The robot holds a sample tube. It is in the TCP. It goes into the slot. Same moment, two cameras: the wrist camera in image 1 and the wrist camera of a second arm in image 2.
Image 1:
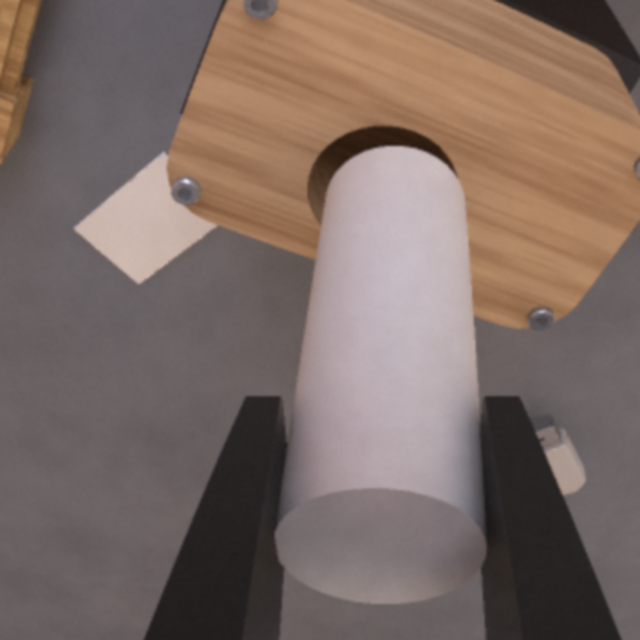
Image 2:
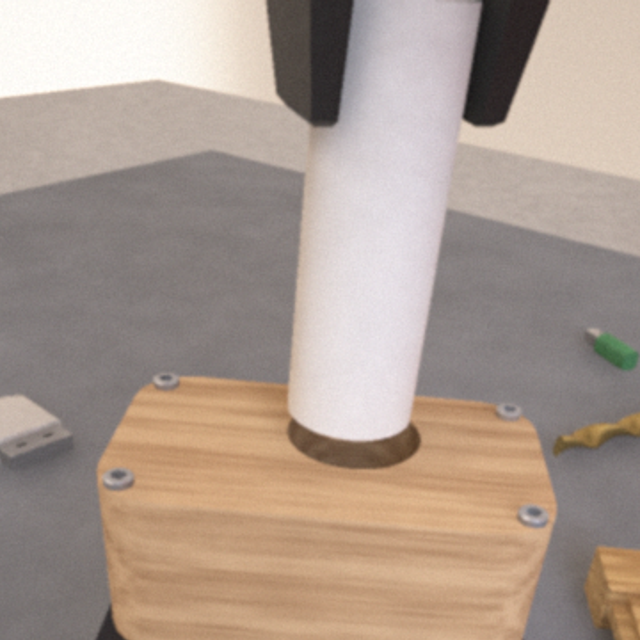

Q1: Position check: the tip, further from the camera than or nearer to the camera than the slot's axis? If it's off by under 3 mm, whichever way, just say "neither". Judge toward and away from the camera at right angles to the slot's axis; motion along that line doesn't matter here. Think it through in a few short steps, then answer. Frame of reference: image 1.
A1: Image 1: tip at [395, 203], slot at [383, 192]
Image 2: tip at [348, 413], slot at [354, 433]
Let g be the gap along the axis, d the offset away from image 1's camera, and s the offset to the right in image 1
s ≈ 2.2 mm
In image 1 it looks 2.1 mm out along the axis: 0.55 g + 0.84 d - 0.01 s = 2.1
In image 2 it looks 3.9 mm out along the axis: 0.87 g + 0.44 d - 0.21 s = 3.9
Solving: g = 5.6 mm, d = -1.1 mm
Answer: neither

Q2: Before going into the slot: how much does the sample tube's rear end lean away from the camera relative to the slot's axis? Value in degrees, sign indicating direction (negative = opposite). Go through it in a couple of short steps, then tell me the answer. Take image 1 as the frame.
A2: If it were straight, the sample tube would be seen about 34° from end-on
It's seen about 34° from end-on
Its rear end leans 34 - 34 = 0°
Answer: 0

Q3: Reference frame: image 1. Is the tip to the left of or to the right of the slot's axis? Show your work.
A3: Tip at [395, 203], slot at [383, 192]
Gap along the axis ≈ 5.5 mm
Pushed straight in, it lands at [395, 187]
Its miss has a component of 12.0 px to the right
Scale that way ≈ 5.42 px/mm
Offset = 12.0 / 5.42 = 2.2 mm
Answer: Right

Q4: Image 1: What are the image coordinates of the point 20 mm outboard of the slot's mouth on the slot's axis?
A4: [383, 258]

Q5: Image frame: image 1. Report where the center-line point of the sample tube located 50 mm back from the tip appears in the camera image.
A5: [386, 411]

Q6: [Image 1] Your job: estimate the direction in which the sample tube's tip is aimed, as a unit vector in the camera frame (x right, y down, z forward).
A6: [0.04, -0.59, 0.81]

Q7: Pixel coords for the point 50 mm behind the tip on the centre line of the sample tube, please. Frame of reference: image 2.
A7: [381, 150]

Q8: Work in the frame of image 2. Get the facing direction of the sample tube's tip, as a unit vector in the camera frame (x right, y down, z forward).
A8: [-0.10, 0.81, 0.58]

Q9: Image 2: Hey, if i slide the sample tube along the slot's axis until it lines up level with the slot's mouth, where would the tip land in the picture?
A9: [346, 437]

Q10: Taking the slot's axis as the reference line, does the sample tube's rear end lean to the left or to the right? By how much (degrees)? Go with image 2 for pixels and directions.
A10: Right, 2°

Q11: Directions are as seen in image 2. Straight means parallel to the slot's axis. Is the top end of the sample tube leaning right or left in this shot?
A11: Right.
